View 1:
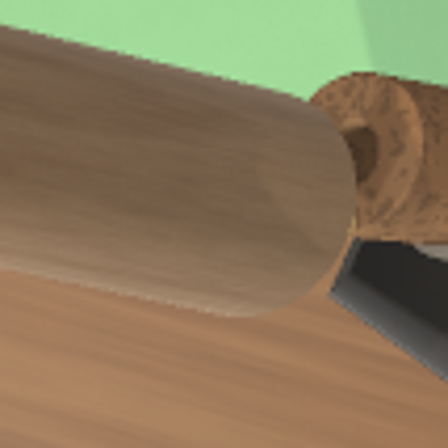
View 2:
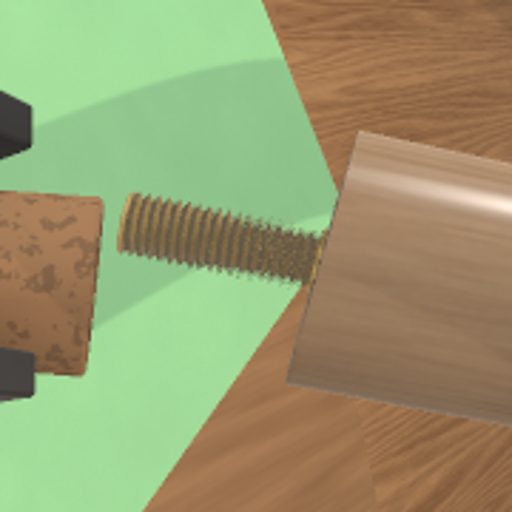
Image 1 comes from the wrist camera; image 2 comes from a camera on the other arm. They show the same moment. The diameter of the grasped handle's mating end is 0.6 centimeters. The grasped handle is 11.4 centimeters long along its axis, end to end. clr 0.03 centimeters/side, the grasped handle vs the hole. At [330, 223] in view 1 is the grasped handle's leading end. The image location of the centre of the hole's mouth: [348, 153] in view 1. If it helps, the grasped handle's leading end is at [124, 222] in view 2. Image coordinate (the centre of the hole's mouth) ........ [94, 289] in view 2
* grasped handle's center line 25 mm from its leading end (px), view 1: [215, 197]
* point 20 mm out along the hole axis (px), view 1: [227, 136]
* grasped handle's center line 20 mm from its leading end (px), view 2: [336, 264]
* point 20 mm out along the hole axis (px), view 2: [297, 305]
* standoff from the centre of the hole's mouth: 2.2 mm
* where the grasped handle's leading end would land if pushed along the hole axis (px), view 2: [101, 220]
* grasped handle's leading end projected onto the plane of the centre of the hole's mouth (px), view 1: [343, 224]
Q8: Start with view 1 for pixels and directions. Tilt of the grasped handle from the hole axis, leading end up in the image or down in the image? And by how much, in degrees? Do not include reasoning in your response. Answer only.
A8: 3° down
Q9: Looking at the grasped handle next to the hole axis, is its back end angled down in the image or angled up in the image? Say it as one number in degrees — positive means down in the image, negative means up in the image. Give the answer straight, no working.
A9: -3
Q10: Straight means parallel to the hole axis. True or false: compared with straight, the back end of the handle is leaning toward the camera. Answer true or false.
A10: true
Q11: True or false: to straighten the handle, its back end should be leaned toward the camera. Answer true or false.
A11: false
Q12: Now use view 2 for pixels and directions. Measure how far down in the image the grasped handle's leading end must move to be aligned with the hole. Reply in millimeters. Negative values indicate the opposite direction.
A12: 6.6
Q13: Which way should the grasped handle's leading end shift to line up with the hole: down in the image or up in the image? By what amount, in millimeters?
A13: 6.6 mm down
